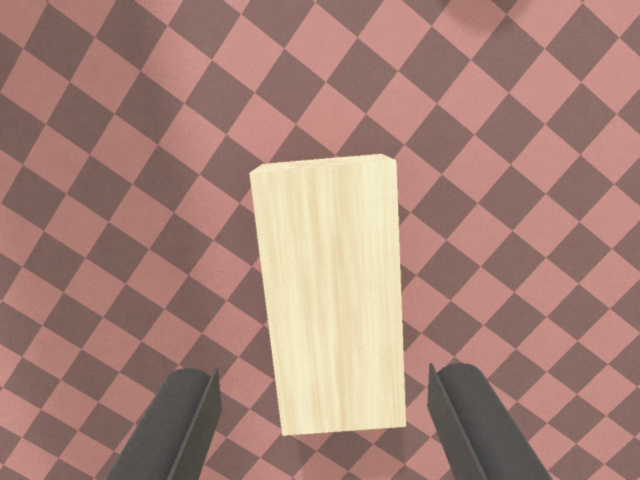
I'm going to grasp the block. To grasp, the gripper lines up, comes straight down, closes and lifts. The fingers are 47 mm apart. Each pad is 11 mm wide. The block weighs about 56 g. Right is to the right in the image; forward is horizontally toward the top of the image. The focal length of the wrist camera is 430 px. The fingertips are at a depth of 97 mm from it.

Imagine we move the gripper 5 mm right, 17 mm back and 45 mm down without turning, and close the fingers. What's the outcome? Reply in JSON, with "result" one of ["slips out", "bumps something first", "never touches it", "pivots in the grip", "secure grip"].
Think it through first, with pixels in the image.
Open fingertips: (268, 353) and (407, 351)
Their height above the table: 15 mm
Way in: clear.
The fingers overlap it by 12 mm from their tips.
Width at the pads: 40 mm
Once gripped, the pads press on it head-on.
Weight: about 56 g
Center of mass: (332, 292), 21 mm horizontally from the middle of where it's gripped
The pads can hold that.
Answer: {"result": "secure grip"}
